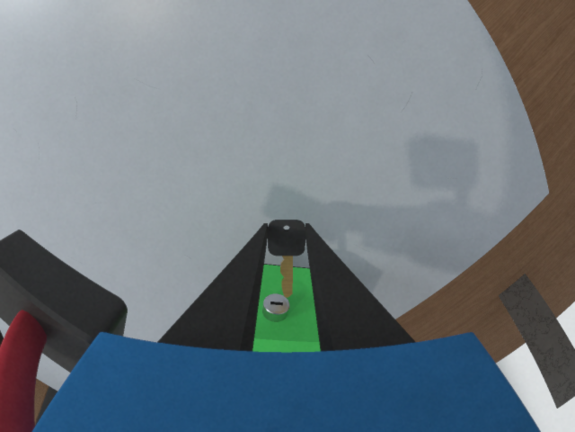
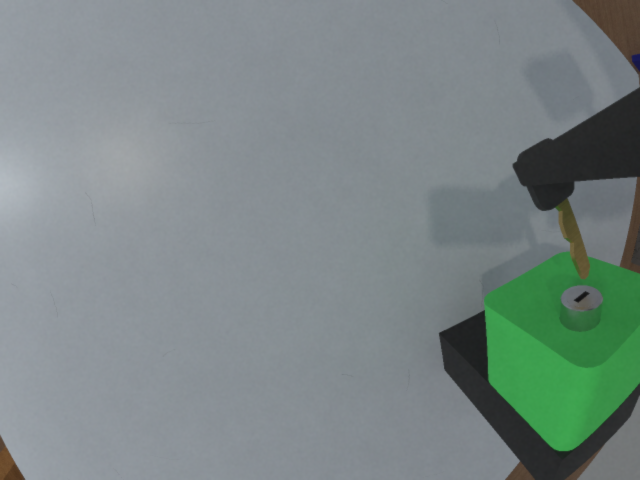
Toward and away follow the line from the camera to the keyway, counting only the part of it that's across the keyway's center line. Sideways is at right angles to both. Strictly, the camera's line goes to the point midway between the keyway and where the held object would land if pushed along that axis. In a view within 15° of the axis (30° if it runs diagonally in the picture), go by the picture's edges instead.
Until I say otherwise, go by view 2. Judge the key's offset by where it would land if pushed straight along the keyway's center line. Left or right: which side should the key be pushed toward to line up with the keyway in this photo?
left

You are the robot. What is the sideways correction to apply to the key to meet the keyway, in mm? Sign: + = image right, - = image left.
-0.8 mm

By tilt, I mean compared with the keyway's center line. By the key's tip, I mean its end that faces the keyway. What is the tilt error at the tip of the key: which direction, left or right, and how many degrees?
Right, 17°

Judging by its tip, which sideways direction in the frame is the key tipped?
Right

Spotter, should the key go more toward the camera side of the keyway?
Yes

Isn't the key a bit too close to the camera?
No

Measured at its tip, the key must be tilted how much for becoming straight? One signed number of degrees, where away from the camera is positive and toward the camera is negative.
+2°
